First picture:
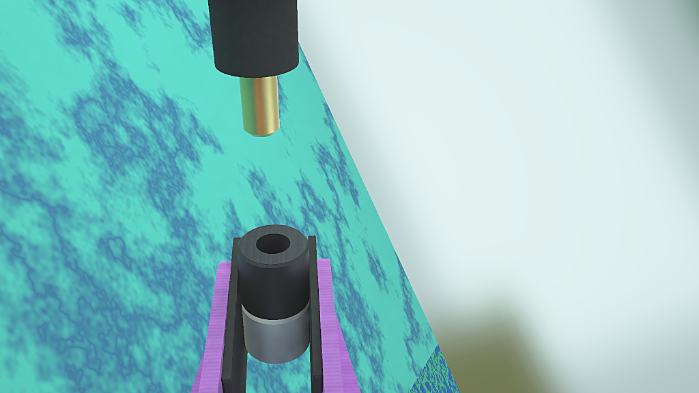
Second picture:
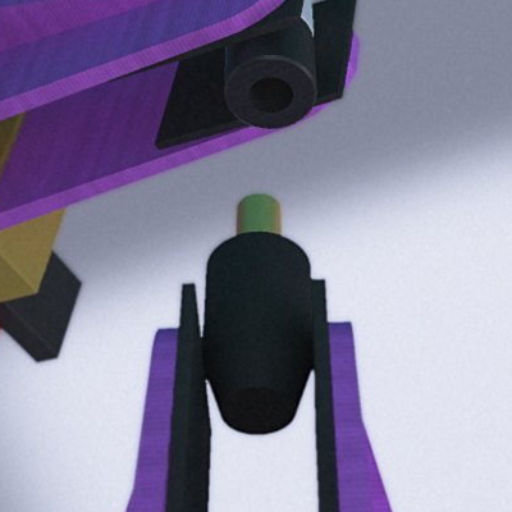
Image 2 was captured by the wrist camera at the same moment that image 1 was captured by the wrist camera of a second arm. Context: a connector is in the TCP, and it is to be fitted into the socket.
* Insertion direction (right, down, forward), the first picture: [-0.03, 0.85, 0.53]
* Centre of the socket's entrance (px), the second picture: (270, 94)
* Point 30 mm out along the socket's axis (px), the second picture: (273, 251)
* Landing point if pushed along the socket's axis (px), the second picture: (258, 94)
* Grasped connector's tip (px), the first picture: (261, 131)
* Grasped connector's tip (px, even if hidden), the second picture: (258, 205)
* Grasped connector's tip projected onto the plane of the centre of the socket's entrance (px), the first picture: (268, 248)
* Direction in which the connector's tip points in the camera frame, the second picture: [-0.07, -0.67, 0.74]

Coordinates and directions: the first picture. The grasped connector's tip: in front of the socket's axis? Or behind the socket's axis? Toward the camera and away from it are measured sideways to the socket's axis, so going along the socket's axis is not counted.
In front
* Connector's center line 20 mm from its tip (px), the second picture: (258, 328)

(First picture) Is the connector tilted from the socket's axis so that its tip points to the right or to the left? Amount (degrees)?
Right, 1 degree
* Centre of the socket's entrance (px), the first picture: (273, 243)
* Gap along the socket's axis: 22 mm
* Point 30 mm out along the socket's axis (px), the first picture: (265, 80)

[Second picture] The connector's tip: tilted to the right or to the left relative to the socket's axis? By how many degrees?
0 degrees
